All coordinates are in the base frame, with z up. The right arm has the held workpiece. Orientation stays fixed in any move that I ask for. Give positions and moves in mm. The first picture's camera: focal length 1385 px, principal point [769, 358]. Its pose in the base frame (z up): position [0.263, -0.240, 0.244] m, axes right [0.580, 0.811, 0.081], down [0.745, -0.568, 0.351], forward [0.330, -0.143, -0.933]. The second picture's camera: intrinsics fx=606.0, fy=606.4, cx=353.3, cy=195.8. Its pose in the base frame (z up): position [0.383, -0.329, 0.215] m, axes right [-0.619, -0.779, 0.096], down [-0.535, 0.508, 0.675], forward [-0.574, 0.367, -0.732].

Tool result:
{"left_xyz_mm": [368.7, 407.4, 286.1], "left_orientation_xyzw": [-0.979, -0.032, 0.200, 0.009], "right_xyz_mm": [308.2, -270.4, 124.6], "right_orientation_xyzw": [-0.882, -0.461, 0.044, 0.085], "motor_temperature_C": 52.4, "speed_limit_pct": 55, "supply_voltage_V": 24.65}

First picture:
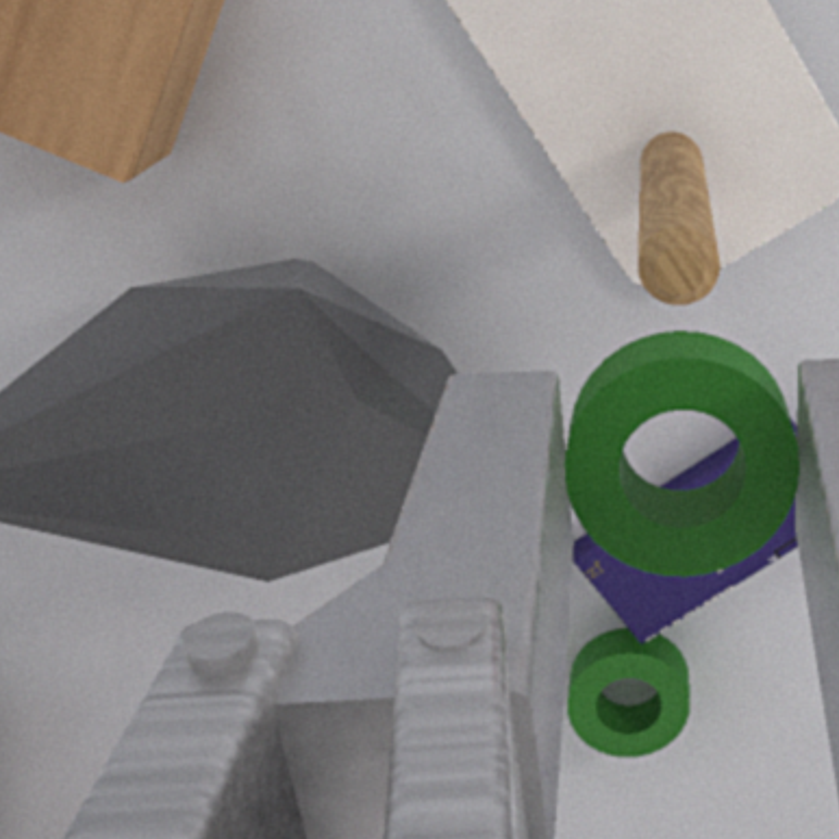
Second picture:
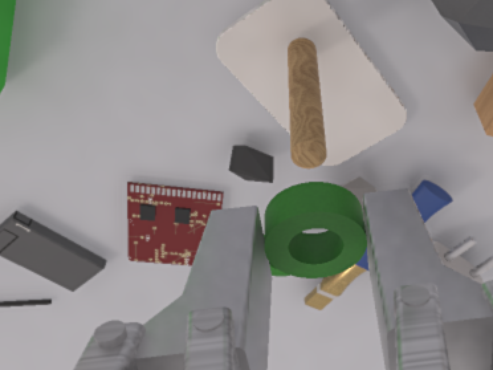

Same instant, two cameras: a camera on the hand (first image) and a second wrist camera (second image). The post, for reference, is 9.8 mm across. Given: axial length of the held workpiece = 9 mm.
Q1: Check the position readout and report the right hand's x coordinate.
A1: 308.2
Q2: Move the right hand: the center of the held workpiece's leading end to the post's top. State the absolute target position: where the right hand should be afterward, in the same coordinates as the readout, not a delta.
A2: [302.1, -265.3, 94.9]
